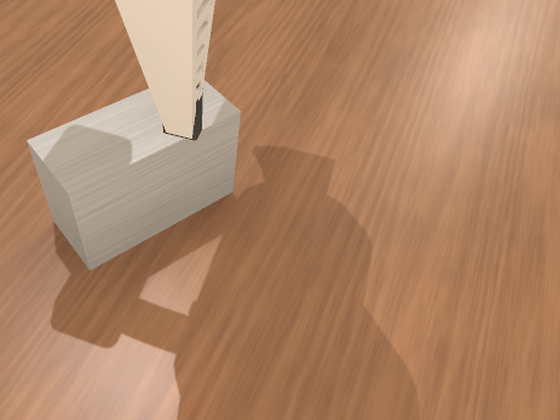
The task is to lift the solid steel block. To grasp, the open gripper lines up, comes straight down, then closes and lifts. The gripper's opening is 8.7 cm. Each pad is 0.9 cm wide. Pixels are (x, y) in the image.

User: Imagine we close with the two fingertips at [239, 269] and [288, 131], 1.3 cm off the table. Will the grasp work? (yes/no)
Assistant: no
